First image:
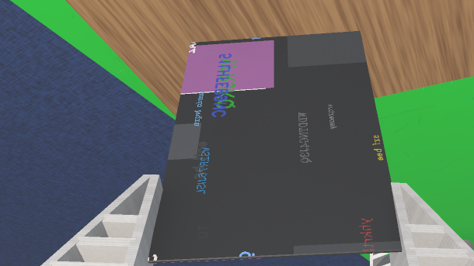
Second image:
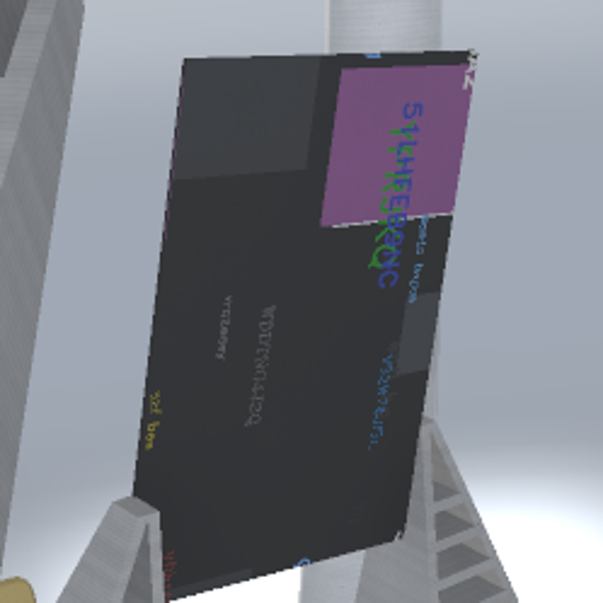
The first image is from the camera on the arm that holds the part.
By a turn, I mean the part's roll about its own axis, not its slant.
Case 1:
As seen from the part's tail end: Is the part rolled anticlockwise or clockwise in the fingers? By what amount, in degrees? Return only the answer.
Anticlockwise, 6 degrees

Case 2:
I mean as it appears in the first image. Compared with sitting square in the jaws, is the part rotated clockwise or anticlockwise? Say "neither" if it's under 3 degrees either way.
Anticlockwise

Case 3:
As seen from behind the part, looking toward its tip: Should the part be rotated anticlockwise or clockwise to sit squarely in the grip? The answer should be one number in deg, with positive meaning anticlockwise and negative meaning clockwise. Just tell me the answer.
-6

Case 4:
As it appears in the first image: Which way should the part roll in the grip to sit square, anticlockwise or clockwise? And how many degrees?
Clockwise, 6 degrees
